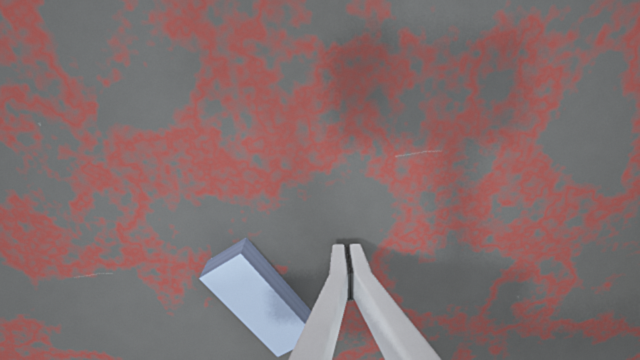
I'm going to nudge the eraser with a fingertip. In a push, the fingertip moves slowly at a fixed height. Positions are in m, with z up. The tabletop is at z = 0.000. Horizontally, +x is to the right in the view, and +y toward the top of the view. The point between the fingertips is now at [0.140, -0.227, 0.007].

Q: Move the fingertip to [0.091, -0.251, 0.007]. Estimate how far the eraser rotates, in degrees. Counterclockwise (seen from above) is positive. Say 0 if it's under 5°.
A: 41
